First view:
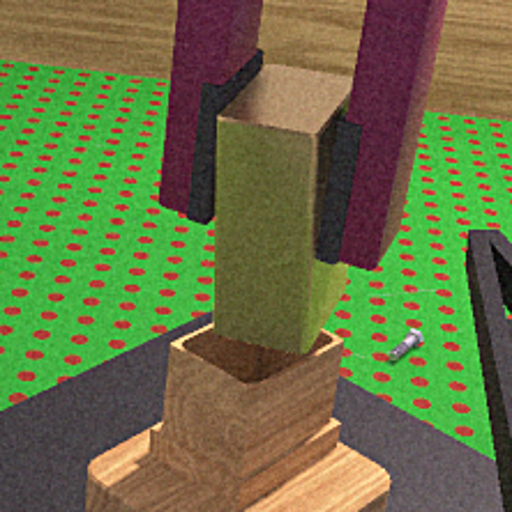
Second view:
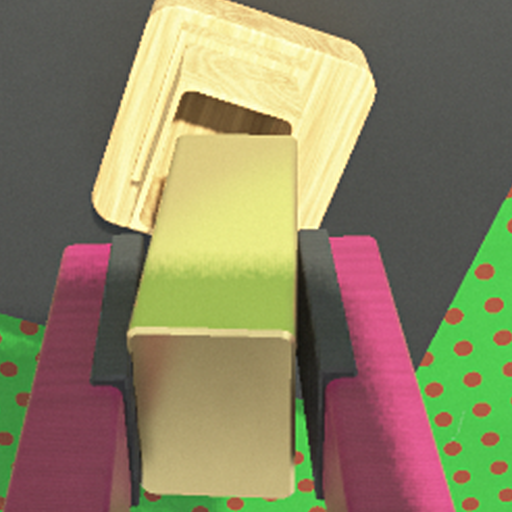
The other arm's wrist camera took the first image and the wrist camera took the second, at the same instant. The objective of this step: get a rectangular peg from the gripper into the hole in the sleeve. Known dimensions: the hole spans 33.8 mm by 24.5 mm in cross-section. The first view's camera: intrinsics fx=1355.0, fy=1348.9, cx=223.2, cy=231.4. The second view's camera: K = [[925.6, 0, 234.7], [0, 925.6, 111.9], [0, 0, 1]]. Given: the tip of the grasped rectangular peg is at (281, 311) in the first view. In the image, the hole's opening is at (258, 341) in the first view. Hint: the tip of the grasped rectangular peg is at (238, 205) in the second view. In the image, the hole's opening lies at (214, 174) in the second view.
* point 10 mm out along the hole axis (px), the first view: (262, 308)
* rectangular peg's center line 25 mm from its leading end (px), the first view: (285, 223)
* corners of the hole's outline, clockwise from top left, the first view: (177, 344), (264, 301), (337, 339), (251, 387)
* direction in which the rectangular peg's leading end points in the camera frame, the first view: [-0.02, 0.86, 0.51]
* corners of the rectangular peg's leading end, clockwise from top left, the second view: (179, 135), (294, 136), (293, 270), (186, 267)
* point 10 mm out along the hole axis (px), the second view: (212, 196)
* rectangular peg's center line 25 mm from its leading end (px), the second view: (229, 281)
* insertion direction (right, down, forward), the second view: [0.01, -0.38, 0.92]
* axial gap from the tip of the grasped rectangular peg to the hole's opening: 11.4 mm
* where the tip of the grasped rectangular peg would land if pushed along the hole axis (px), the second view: (238, 179)
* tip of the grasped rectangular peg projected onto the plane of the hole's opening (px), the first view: (275, 349)
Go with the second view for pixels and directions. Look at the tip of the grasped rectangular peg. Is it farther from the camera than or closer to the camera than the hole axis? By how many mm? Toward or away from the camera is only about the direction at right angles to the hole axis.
1.0 mm farther
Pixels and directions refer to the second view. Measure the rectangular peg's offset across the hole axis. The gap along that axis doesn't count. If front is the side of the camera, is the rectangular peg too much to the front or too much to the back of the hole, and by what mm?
Too much to the back, 1.0 mm.
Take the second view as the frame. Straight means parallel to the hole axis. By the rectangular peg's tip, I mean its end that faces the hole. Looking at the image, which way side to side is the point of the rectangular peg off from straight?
Right
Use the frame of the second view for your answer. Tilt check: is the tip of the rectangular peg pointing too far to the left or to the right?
right
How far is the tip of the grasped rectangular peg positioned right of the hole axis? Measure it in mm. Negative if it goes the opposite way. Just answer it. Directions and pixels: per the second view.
5.3
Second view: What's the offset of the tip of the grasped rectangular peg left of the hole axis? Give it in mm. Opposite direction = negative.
-5.3
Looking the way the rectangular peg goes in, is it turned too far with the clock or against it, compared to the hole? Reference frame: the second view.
Against it
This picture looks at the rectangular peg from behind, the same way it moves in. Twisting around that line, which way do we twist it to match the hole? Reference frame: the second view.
Clockwise.
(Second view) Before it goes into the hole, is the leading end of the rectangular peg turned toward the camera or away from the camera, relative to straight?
toward
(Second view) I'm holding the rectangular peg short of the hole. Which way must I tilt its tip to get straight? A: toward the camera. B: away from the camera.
B
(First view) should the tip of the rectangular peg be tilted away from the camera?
no
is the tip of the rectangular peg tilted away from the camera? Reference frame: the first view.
yes
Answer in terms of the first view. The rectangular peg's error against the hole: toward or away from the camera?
Toward
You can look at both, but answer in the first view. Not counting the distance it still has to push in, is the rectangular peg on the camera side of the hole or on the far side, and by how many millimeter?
On the camera side, 2.7 mm.
